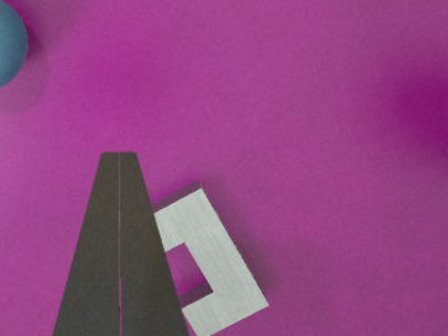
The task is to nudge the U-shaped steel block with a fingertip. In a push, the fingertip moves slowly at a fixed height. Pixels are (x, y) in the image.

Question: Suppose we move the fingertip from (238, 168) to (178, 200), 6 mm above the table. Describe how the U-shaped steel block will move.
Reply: It slides, and turns counterclockwise by about 20° (seen from above).
